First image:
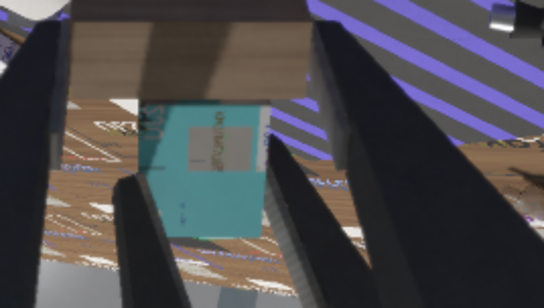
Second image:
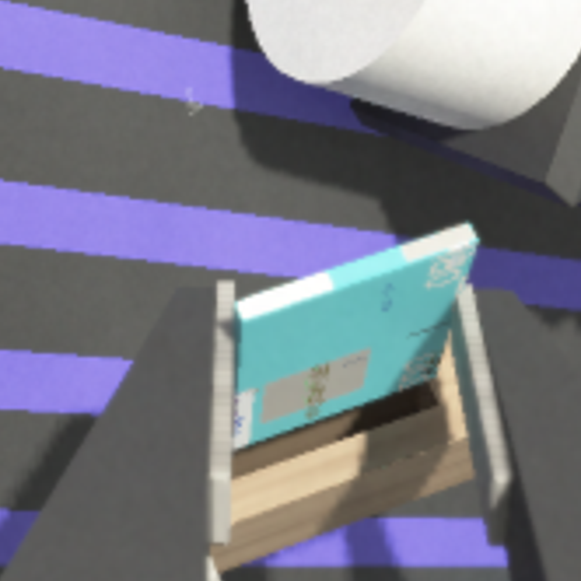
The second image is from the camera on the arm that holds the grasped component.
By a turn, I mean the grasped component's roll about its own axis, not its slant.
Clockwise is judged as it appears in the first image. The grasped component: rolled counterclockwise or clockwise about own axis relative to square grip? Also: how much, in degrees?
Clockwise, 22 degrees
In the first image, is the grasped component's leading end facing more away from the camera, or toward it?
Toward
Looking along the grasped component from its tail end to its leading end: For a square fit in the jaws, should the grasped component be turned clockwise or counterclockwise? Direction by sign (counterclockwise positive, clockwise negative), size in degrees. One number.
-22
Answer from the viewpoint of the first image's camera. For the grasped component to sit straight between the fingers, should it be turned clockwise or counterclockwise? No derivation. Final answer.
Counterclockwise
